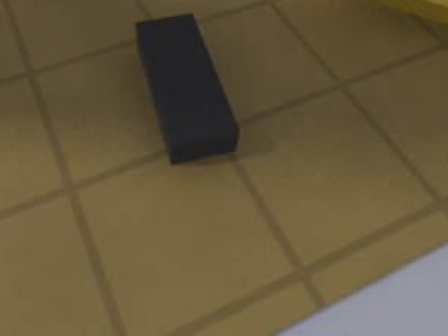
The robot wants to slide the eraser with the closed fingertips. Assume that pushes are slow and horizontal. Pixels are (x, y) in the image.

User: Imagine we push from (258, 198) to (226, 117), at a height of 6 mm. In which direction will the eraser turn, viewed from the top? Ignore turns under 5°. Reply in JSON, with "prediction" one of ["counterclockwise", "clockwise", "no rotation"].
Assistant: {"prediction": "counterclockwise"}
